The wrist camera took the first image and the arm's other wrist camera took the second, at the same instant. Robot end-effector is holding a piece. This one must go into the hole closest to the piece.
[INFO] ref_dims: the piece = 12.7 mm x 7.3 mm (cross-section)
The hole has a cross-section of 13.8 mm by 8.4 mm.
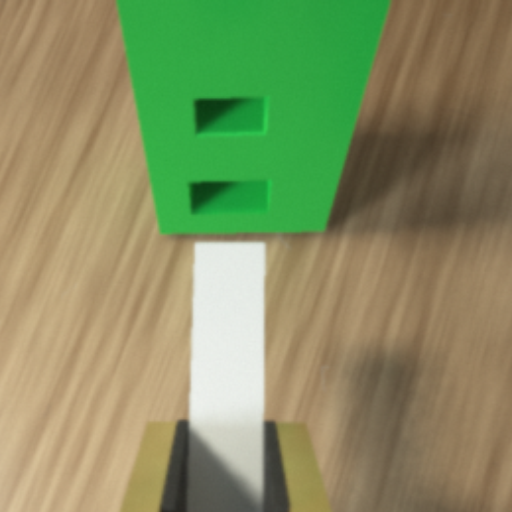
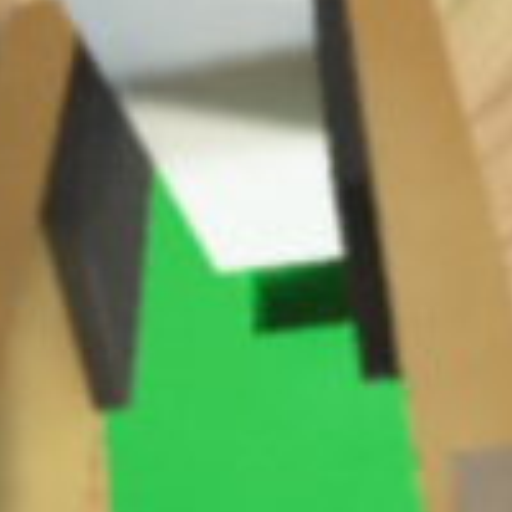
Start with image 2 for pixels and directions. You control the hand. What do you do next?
It's lined up and straight, so slide it straight in.
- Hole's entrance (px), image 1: (230, 117)
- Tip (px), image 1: (229, 252)
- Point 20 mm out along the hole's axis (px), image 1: (229, 207)
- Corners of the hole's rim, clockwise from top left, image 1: (195, 100), (267, 98), (264, 133), (197, 135)
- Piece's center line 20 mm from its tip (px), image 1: (227, 351)
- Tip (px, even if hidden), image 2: (282, 226)
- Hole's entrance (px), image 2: (307, 290)
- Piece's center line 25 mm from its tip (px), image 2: (253, 144)
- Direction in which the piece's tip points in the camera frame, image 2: [0.19, 0.32, 0.93]
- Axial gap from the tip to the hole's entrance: 29 mm
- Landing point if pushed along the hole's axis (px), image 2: (306, 291)
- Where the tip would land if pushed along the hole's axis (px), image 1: (231, 117)
